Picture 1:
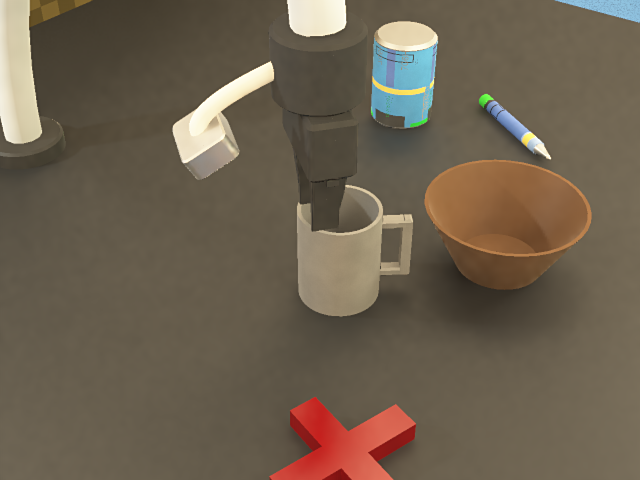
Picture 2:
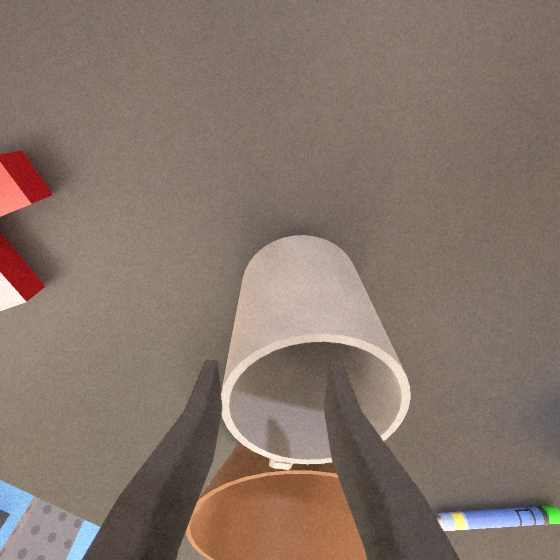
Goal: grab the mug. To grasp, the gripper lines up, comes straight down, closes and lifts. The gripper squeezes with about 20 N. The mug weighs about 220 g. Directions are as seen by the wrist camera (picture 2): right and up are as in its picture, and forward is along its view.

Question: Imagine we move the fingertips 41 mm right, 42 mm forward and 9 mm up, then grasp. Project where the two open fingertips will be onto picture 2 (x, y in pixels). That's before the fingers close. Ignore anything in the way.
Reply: [324, 337] and [400, 337]

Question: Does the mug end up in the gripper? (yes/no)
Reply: yes

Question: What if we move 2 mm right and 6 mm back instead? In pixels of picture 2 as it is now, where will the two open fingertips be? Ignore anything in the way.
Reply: [222, 391] and [333, 392]

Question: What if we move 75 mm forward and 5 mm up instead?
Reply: [244, 333] and [307, 333]

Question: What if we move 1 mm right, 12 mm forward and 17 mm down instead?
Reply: [228, 420] and [324, 420]

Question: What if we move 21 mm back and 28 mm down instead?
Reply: [205, 515] and [337, 514]

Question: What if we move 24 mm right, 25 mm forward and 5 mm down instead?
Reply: [289, 378] and [375, 378]

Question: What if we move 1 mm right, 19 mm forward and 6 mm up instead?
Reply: [232, 355] and [322, 356]
